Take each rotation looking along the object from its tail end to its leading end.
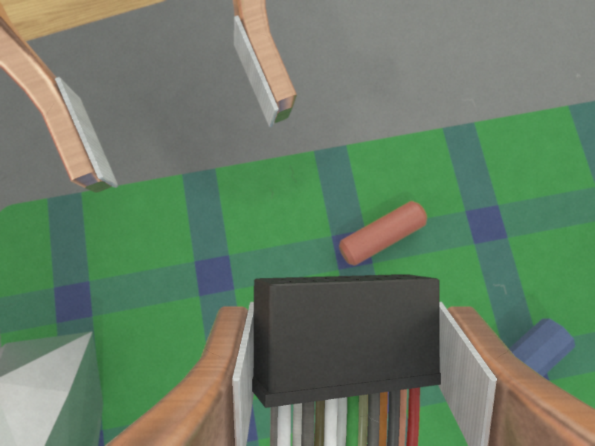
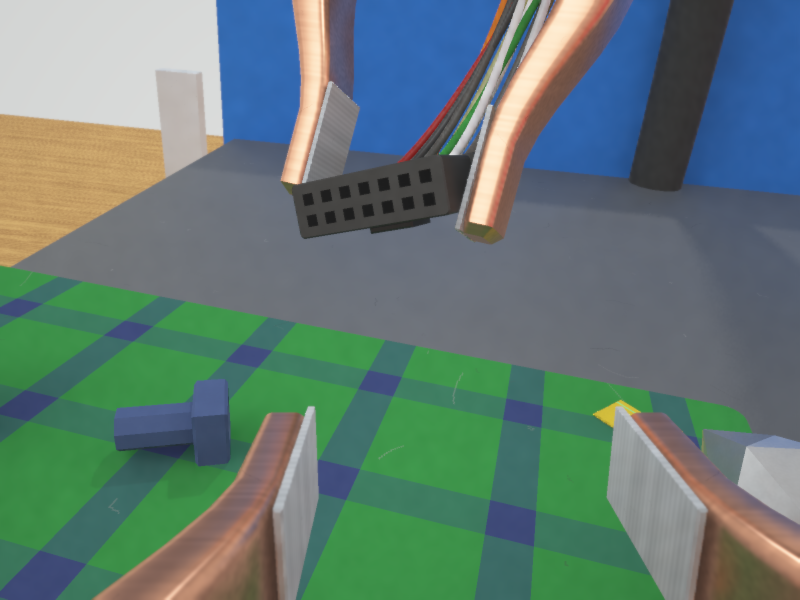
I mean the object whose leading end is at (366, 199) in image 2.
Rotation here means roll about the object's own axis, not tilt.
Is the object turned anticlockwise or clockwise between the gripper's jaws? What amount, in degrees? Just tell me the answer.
clockwise, 20 degrees

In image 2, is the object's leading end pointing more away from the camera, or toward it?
toward

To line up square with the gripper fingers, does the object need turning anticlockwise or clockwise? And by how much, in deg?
anticlockwise, 20 degrees
